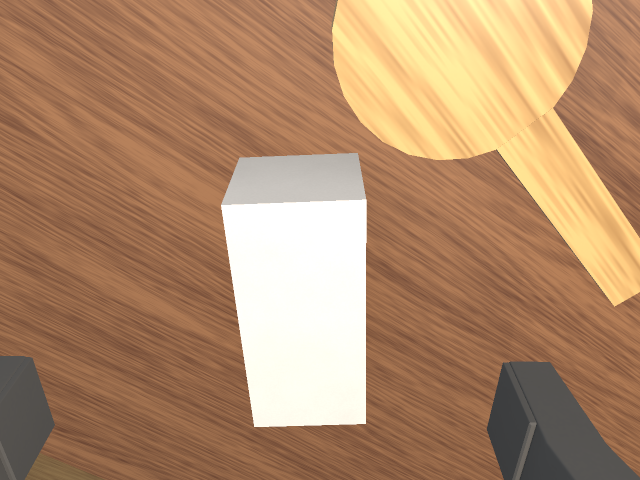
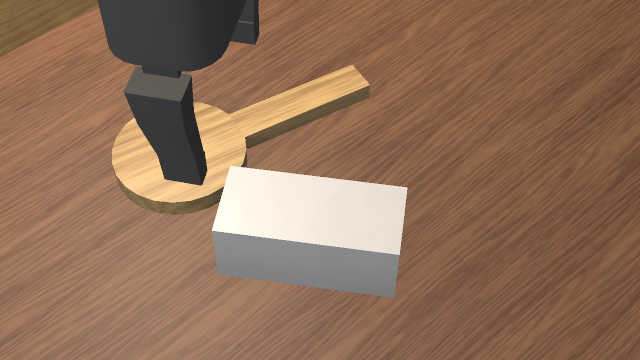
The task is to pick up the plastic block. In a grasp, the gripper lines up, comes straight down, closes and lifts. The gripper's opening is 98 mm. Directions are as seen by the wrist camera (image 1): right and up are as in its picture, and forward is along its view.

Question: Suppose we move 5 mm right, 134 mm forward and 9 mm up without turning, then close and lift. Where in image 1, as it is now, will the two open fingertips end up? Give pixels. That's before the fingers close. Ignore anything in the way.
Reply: [205, 289] and [411, 292]

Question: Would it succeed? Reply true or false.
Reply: true
